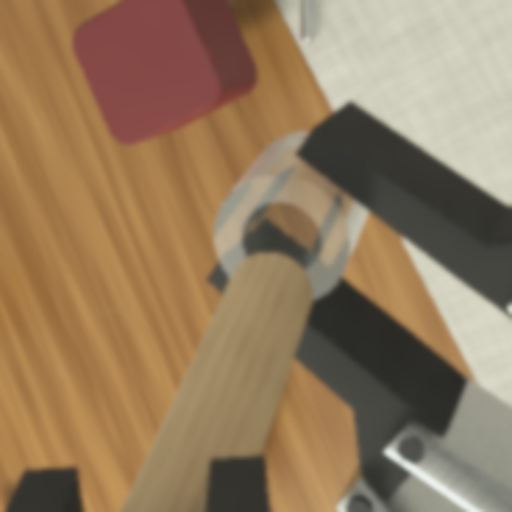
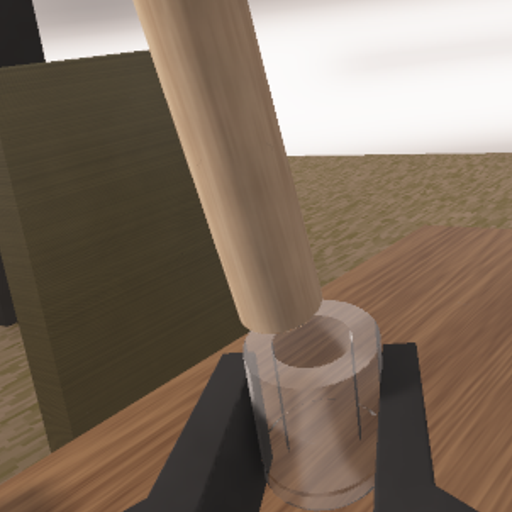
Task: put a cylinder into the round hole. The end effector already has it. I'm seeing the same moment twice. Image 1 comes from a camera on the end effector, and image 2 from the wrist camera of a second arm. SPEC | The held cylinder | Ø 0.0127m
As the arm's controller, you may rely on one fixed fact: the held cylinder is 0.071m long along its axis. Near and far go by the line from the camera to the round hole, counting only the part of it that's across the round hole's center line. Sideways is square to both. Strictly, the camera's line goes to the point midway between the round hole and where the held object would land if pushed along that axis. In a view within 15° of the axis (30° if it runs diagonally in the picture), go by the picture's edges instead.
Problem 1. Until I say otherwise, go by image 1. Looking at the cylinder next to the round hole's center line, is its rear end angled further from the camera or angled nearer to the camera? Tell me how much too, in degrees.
6.0° further

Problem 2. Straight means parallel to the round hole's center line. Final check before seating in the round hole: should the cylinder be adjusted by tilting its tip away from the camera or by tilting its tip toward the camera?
It should be adjusted by tilting its tip 6.0° away from the camera.

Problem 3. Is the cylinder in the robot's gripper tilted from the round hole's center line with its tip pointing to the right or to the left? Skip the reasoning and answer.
left

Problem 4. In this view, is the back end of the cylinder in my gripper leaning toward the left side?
No

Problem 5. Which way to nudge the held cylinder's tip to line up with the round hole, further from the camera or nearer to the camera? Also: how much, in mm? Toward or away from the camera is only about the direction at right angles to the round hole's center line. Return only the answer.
4 mm nearer

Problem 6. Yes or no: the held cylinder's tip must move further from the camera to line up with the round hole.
no
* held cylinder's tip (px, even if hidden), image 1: [272, 287]
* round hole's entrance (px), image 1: [281, 241]
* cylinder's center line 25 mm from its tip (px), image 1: [235, 380]
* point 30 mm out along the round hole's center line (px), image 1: [236, 318]
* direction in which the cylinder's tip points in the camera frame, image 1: [0.21, -0.39, 0.90]
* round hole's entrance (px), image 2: [312, 340]
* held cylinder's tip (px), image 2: [282, 308]
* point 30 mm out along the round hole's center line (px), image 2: [290, 171]
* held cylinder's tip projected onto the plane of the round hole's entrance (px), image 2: [288, 352]
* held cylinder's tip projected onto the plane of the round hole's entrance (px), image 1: [283, 266]

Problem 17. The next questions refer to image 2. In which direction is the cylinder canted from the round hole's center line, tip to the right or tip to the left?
right

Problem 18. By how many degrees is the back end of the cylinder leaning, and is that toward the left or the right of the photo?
6.4°, toward the left.
